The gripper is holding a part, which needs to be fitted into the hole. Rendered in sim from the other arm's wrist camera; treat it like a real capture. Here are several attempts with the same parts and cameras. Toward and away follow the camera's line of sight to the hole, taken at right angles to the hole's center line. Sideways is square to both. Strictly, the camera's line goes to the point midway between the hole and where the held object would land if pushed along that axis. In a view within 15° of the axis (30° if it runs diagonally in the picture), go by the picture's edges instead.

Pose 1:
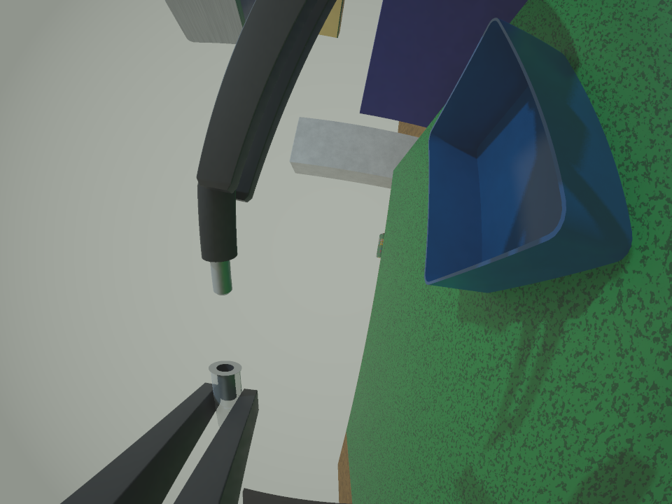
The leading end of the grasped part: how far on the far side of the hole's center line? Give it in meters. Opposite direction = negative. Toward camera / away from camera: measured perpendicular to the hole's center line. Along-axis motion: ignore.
-0.0052
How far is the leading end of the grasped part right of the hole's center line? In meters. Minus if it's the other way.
0.0005
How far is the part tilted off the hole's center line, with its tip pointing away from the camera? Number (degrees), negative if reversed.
17
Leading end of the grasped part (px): [223, 292]
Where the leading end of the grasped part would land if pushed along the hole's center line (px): [227, 375]
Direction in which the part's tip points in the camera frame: [-0.07, 0.94, 0.34]
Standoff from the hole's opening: 0.0260 m

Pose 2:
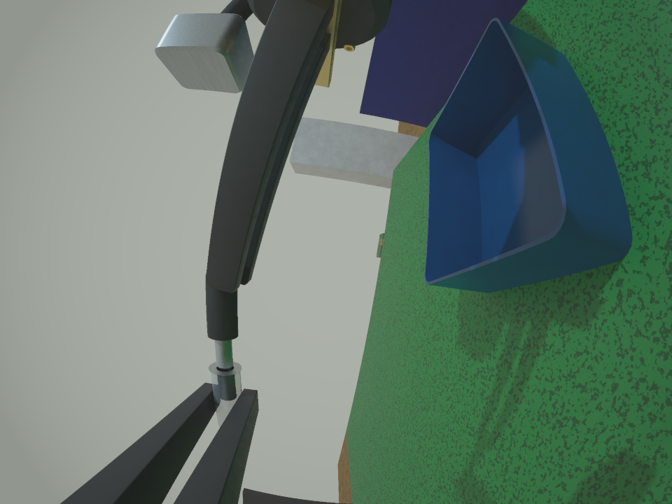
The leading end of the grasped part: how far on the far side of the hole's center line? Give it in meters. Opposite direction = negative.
0.0000
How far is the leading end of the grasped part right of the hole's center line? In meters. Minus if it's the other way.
0.0000
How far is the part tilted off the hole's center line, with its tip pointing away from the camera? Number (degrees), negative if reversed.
0
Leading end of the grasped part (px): [225, 366]
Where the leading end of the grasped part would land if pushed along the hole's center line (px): [225, 367]
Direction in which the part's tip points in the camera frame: [-0.05, 1.00, 0.03]
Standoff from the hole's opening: 0.0004 m

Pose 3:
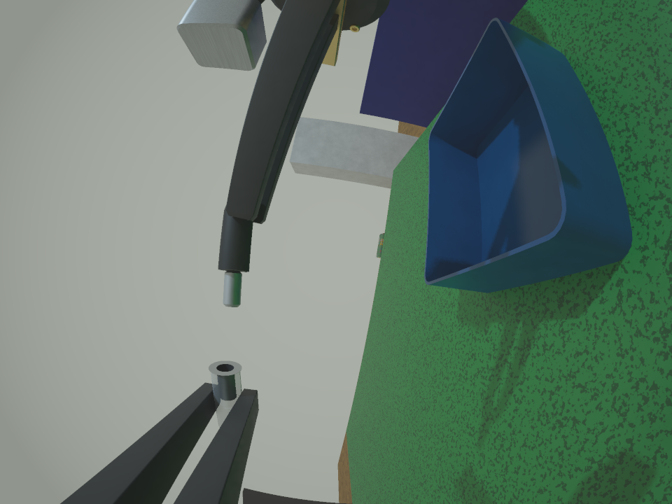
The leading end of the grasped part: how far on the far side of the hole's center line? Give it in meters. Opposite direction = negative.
0.0004
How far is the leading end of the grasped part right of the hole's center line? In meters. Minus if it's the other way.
0.0031
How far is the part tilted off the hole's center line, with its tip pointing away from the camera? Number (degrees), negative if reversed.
-10
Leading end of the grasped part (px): [231, 306]
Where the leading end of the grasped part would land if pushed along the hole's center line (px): [234, 367]
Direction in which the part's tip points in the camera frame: [-0.04, 0.99, -0.15]
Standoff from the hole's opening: 0.0204 m
